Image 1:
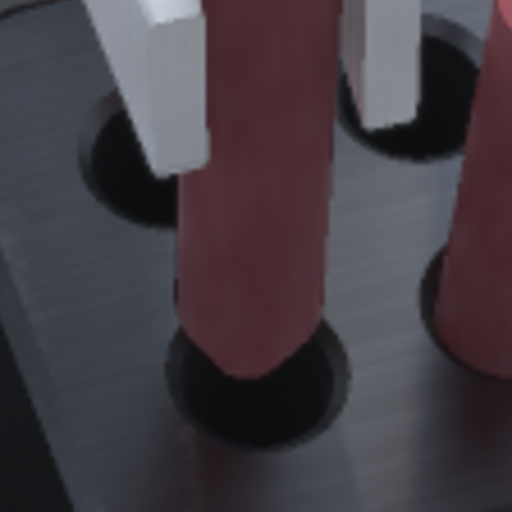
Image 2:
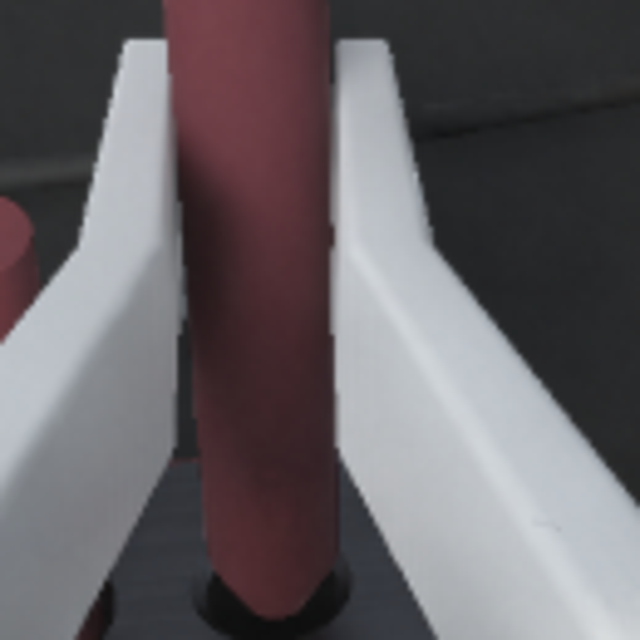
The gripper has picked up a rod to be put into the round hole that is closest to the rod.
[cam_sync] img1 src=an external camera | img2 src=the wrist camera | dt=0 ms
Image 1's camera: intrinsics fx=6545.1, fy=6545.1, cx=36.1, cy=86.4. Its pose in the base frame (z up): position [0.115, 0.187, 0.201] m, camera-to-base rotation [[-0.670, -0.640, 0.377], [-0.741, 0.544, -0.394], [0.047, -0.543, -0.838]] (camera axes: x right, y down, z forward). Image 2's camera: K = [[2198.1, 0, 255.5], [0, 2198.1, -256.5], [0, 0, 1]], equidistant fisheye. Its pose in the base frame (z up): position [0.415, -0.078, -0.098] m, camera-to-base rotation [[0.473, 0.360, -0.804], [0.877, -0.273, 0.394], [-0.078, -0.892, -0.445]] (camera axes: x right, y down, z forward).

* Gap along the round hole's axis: 0.9 mm
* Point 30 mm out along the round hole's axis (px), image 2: [244, 350]
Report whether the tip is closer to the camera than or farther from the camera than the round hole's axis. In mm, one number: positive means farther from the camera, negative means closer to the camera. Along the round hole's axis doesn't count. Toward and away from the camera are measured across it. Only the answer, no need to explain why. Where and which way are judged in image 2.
-2.0
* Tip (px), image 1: [247, 347]
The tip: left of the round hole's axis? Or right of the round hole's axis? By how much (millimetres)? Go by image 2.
Right, 0.3 mm
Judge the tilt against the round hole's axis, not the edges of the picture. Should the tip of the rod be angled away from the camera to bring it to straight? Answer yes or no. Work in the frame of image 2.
no
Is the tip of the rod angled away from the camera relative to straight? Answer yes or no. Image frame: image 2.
yes
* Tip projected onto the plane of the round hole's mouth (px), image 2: [276, 599]
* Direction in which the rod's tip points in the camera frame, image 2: [0.04, 0.87, 0.48]
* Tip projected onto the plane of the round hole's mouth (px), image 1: [246, 352]
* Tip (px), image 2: [275, 593]
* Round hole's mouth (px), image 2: [271, 584]
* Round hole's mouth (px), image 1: [258, 372]
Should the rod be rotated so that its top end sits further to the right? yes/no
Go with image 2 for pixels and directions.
no
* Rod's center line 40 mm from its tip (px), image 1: [259, 63]
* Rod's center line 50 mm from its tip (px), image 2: [255, 186]
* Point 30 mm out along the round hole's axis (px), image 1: [287, 174]
